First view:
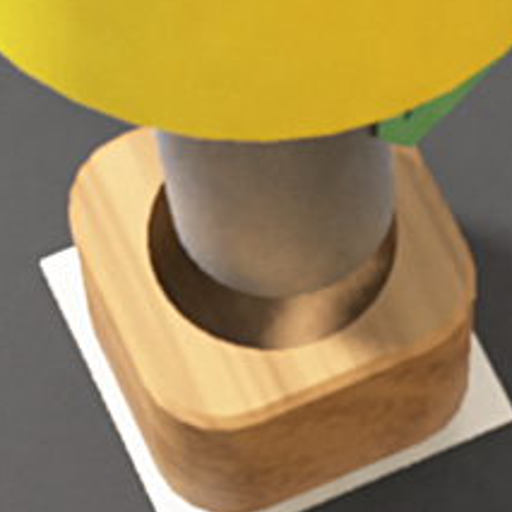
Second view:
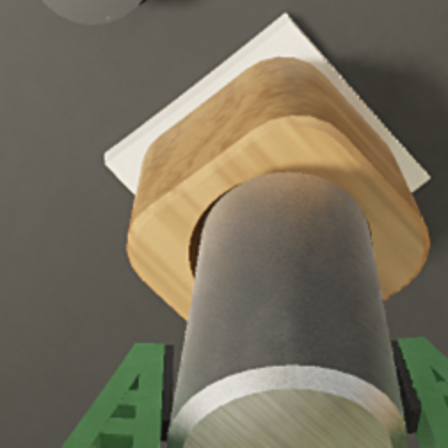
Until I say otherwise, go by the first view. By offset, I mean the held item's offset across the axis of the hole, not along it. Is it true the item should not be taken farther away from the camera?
Yes
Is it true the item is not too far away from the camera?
No
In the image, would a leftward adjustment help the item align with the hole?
Yes
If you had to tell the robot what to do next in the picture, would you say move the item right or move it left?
I'd say move it left.
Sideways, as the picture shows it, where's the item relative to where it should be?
Too far right
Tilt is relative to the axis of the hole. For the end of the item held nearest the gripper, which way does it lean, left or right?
left
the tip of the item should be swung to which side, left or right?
left
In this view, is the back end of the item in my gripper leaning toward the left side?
Yes
